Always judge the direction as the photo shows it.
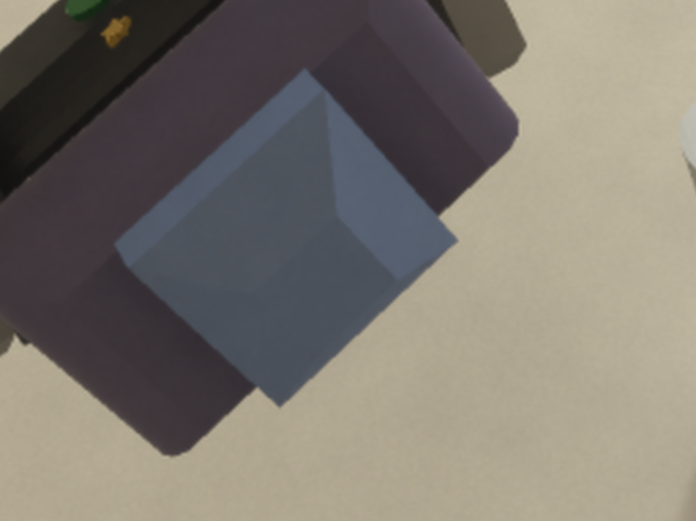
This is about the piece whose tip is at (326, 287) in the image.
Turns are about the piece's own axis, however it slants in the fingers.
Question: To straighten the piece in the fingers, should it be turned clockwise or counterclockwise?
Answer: clockwise
